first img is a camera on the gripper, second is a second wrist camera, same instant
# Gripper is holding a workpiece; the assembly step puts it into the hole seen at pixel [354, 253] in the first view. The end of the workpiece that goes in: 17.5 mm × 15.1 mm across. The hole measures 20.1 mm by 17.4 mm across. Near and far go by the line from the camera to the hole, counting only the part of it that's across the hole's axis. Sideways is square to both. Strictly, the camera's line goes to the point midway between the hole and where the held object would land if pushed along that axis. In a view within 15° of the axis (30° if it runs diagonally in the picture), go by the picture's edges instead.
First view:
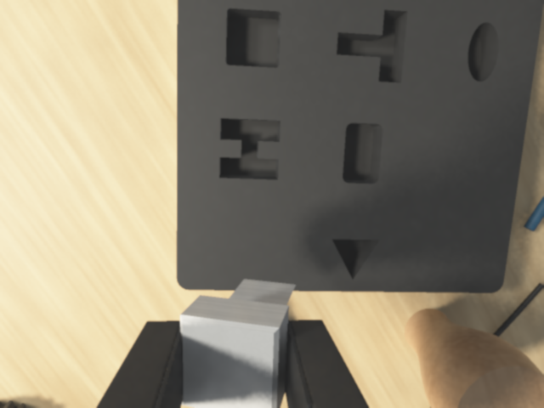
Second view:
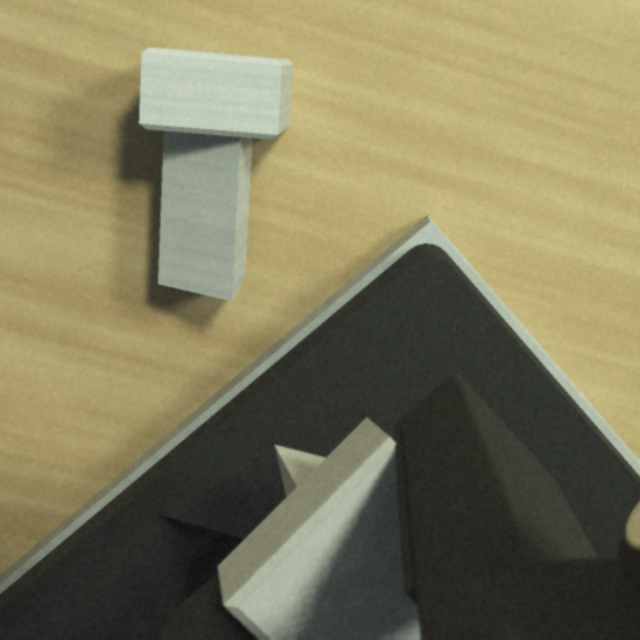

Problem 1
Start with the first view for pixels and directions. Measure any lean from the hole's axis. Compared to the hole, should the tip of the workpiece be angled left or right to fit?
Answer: Left.
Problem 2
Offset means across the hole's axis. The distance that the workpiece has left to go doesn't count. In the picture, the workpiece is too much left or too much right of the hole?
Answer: Too much left
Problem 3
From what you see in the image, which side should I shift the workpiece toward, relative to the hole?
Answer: The right
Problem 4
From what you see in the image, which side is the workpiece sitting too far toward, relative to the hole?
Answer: The left
